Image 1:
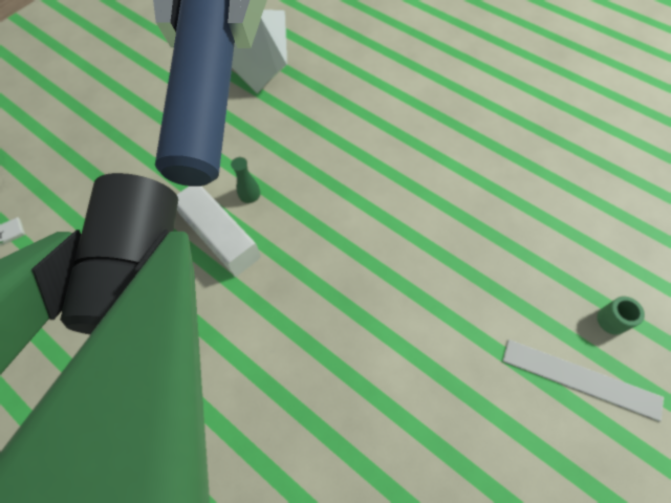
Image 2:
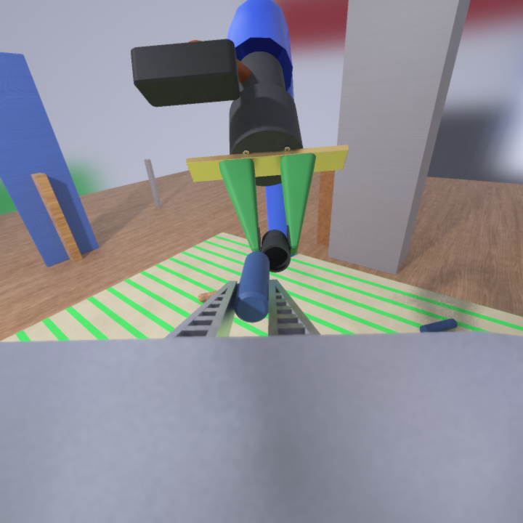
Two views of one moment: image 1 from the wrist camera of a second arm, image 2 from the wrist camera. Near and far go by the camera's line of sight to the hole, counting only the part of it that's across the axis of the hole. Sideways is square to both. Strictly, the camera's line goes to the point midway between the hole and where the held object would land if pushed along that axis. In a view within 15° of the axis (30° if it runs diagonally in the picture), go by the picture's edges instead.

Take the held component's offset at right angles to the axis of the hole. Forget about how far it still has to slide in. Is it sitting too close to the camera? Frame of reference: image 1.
Yes

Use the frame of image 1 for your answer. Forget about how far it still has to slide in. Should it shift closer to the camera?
No

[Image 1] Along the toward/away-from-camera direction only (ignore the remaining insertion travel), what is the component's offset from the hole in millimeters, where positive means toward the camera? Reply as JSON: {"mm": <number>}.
{"mm": 5.7}

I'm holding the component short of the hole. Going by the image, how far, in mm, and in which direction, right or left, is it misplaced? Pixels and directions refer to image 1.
10.8 mm, right

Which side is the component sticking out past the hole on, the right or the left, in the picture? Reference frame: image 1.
right

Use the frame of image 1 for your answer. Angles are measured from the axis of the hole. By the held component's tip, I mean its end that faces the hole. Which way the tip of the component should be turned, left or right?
It should be turned to the left.

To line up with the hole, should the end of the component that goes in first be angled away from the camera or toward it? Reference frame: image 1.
toward

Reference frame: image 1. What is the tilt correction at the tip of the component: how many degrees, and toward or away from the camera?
4° toward the camera
